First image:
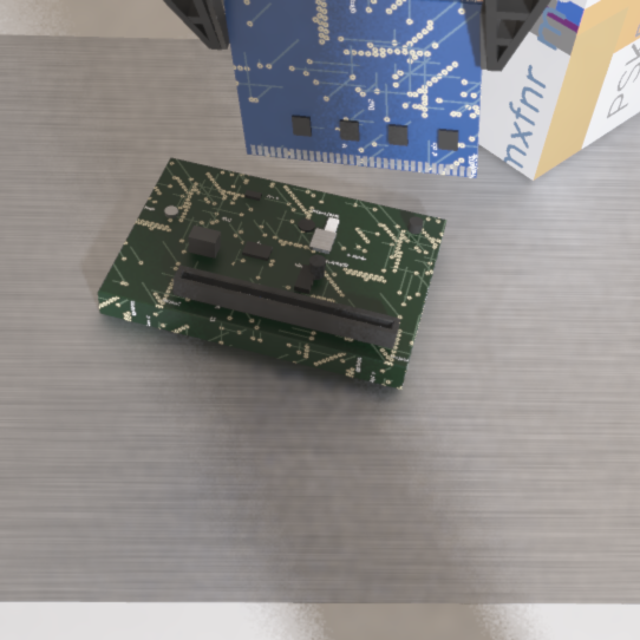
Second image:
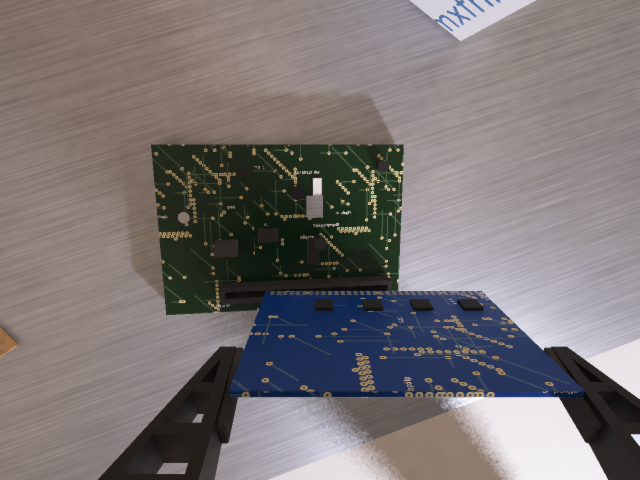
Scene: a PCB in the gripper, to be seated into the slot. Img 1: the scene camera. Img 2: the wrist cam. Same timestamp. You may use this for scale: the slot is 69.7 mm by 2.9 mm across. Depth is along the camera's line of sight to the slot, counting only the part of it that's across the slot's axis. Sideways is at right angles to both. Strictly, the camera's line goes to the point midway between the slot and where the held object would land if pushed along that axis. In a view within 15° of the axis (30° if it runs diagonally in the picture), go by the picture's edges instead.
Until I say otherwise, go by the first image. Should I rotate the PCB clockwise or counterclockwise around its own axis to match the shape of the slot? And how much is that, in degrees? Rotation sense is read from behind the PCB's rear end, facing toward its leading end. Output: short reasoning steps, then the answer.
Across its leading end, its midline runs from (251, 153) to (471, 176)
Matched to the slot, that would run from (251, 153) to (471, 176)
So it's rolled about 0°
Answer: 0°

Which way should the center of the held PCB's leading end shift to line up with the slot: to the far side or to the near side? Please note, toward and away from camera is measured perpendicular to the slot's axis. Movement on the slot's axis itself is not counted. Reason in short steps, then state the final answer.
The first image: leading end at (358, 164), slot at (285, 299)
The second image: leading end at (373, 293), slot at (308, 292)
Let g be the gap along the axis, d the offset away from the first image's camera, and s the offset to the right in the first image
s ≈ 17.8 mm
In the first image it looks 40.7 mm out along the axis: 0.68 g + 0.73 d - 0.03 s = 40.7
In the second image it looks 7.3 mm out along the axis: 0.34 g - 0.93 d + 0.13 s = 7.3
Solving: g = 47.7 mm, d = 12.1 mm
Answer: near side

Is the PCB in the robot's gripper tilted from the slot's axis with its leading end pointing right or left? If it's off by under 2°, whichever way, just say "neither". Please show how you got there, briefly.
Leading end at (358, 164)
50 mm back along its center line: (350, 13)
If it were straight, that would be at (379, 13)
The difference has a component of 29.0 px left
At about 3.9 px/mm, that's 29.0 / 3.9 = 7.4 mm
Its rear end leans asin(7.4 / 50) = 9° that way, so its leading end points right
Answer: right
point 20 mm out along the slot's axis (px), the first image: (289, 254)
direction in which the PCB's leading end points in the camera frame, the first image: [0.11, 0.64, 0.76]
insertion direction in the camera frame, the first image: [-0.04, 0.64, 0.77]
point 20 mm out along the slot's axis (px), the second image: (314, 308)
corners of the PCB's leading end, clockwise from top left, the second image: (270, 290), (477, 290), (476, 295), (270, 295)
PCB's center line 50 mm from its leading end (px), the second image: (401, 378)
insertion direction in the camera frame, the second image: [-0.15, -0.22, 0.96]
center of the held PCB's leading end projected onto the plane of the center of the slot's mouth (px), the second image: (344, 257)
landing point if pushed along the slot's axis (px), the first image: (343, 278)

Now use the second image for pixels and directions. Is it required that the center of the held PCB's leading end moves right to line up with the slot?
no

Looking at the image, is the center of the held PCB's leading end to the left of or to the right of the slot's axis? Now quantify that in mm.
right, 20.5 mm

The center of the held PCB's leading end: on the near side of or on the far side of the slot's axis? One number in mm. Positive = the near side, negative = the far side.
6.0

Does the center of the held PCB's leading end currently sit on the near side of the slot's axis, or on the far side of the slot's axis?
near side

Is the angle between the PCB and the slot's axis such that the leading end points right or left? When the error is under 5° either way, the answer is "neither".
right

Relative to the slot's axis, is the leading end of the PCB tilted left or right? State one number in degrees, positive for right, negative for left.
8
